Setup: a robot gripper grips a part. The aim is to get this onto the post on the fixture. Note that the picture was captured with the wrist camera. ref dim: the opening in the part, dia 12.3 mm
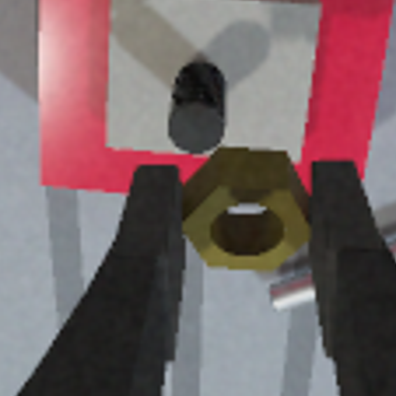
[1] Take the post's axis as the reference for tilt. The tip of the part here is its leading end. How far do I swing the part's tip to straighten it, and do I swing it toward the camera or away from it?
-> 12°, away from the camera
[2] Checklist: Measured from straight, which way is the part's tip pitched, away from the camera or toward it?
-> The tip is pitched 12° toward the camera.
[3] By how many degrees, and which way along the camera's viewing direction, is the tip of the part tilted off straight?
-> 12° toward the camera
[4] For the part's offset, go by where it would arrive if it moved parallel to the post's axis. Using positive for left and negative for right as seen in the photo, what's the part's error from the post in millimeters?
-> -9.7 mm
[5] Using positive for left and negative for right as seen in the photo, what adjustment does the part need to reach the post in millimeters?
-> +9.7 mm
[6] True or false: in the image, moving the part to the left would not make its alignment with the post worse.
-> True
